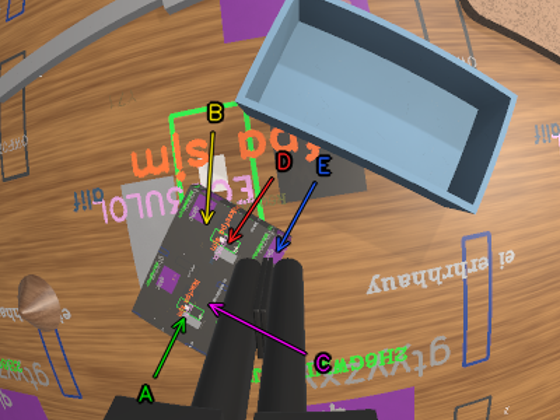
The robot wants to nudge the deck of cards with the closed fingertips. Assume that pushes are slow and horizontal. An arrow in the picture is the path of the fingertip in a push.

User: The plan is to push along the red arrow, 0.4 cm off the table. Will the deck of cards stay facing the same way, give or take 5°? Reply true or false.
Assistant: true
